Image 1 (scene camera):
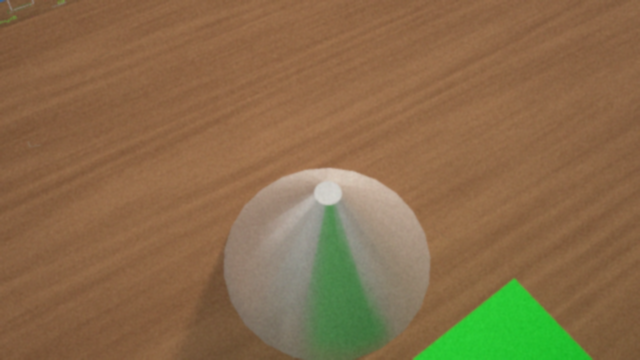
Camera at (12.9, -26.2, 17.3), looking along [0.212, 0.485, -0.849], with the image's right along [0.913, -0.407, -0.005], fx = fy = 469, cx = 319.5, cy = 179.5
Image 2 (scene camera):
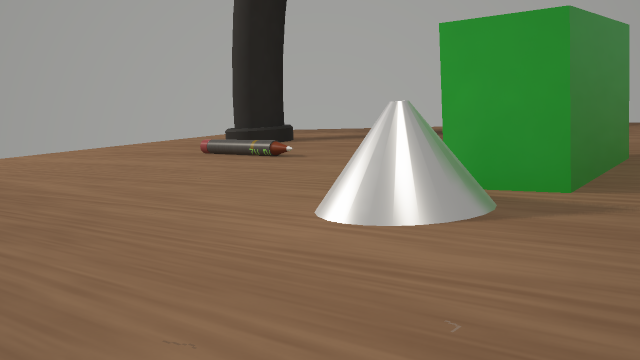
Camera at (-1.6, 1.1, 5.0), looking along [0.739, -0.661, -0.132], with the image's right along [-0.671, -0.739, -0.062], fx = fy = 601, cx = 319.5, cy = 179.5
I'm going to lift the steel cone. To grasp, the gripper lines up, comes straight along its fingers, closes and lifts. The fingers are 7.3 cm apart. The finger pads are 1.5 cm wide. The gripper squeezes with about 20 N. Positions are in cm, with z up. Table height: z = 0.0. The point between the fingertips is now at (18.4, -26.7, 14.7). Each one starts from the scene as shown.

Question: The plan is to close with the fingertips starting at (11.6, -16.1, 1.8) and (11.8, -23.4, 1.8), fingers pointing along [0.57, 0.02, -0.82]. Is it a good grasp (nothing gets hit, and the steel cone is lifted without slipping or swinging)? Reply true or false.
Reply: false

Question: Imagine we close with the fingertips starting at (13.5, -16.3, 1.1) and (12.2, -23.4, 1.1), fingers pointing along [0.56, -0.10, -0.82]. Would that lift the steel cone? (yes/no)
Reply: no

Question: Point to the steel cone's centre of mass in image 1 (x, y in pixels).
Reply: (327, 239)
